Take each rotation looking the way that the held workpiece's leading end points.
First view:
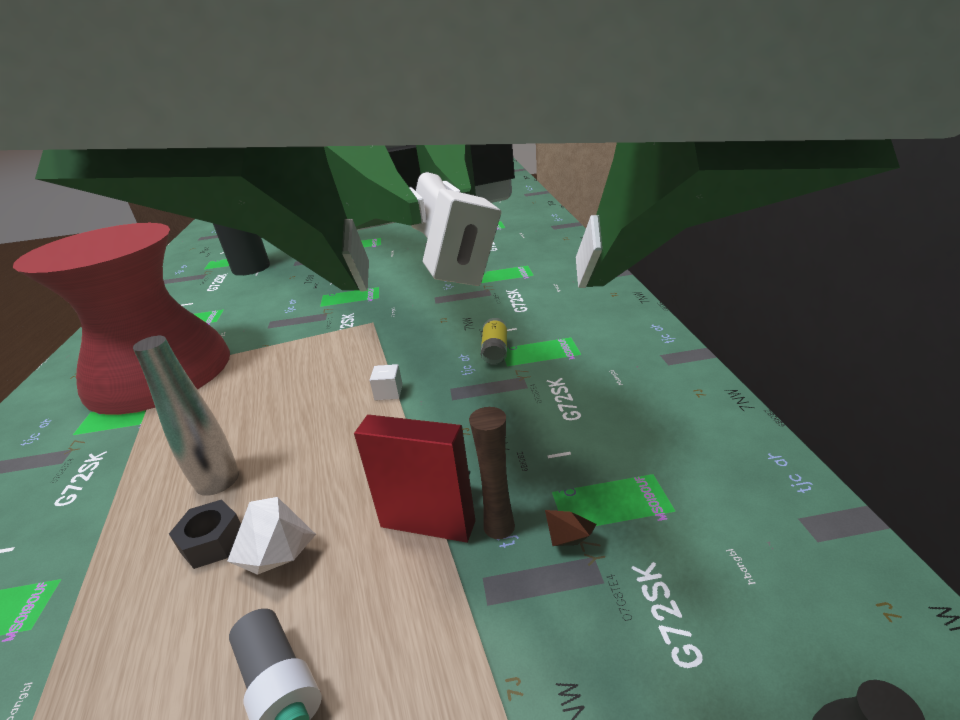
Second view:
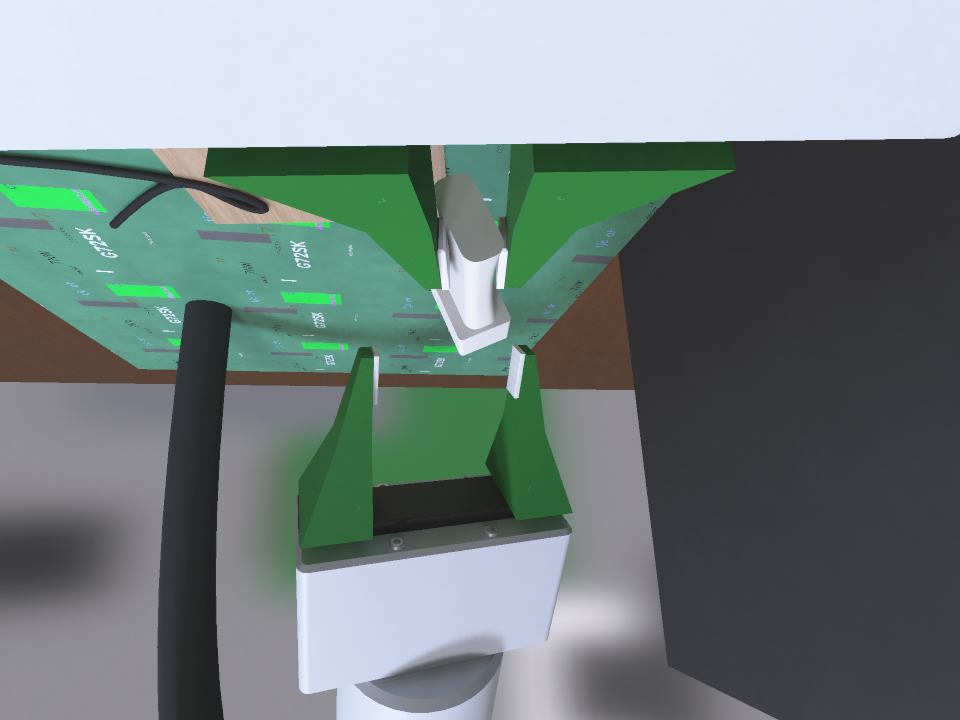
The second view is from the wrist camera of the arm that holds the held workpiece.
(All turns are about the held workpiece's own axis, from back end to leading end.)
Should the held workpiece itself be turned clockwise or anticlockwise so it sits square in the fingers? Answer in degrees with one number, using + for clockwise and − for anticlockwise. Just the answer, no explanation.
22.7
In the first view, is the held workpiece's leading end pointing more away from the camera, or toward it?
Toward
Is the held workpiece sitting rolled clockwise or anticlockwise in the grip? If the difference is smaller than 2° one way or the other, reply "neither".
Anticlockwise
